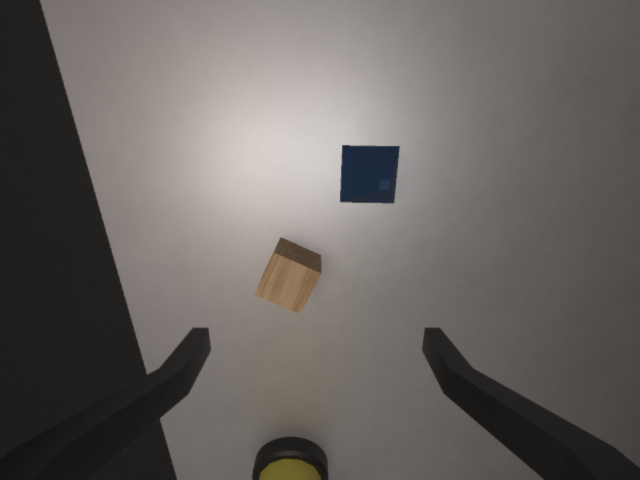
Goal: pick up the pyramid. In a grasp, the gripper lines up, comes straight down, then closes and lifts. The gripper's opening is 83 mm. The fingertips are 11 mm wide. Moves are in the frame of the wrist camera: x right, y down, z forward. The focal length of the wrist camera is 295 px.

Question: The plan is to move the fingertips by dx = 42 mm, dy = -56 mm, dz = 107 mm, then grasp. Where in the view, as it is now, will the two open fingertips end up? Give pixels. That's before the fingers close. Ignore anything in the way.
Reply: (319, 216) and (429, 216)

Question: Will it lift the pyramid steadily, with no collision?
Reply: No
